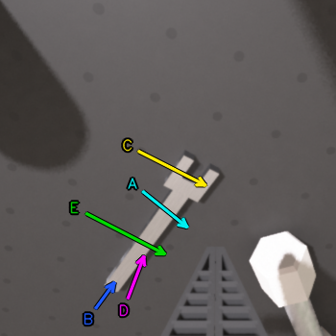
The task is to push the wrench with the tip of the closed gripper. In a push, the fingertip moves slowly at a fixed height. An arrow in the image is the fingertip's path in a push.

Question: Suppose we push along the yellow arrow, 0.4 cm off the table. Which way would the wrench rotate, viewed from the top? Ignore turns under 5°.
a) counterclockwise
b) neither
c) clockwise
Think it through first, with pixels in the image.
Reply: The push goes from (138, 151) to (204, 185).
In the image, it goes mostly right.
The center of mass is at (155, 225).
The push's line passes above the center of mass.
Pushing right, above the center of mass, turns it clockwise.
Answer: c
